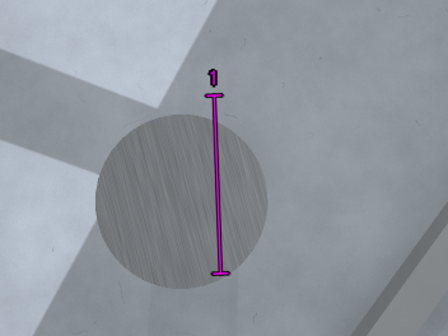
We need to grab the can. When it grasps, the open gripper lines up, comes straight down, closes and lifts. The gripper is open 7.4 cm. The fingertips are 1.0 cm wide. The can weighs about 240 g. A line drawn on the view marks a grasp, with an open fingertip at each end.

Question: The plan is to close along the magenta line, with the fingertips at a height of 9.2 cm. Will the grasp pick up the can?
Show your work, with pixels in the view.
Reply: Open fingertips: (214, 95) and (220, 273)
Way in: clear.
The fingers overlap it by 4.2 cm from their tips.
Width at the pads: 5.1 cm
Once gripped, the pads press on it about 10° from head-on.
Weight: about 240 g
Center of mass: (195, 178), 1.1 cm horizontally from the middle of where it's gripped
The pads can hold that.
Answer: Yes
